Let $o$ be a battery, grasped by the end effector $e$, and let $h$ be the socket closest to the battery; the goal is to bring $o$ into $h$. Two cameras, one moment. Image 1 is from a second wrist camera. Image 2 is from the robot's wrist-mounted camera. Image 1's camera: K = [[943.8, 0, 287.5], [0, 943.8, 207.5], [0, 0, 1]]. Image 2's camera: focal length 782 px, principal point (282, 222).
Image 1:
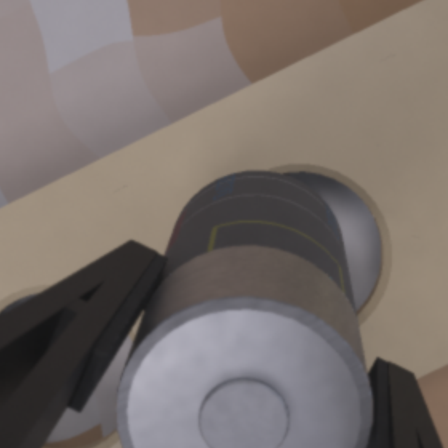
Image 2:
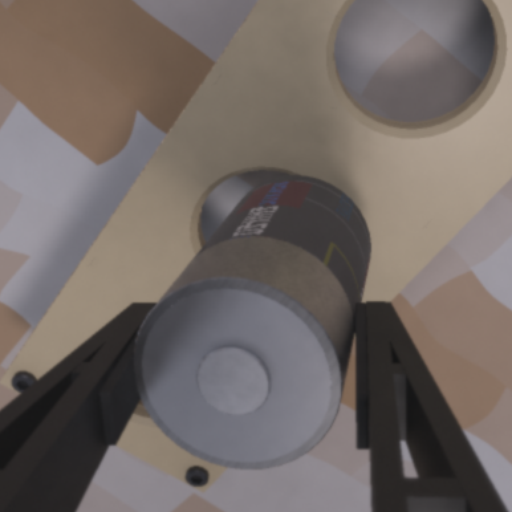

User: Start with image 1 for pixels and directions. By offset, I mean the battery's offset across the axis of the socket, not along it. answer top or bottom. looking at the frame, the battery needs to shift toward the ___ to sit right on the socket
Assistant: bottom
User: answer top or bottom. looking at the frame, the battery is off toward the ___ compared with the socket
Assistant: top
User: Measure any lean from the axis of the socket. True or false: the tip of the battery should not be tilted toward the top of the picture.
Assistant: True
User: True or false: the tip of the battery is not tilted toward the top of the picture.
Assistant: False
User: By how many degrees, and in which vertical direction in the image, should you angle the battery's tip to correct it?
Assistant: 13° down
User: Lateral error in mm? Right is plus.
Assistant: -8.1 mm
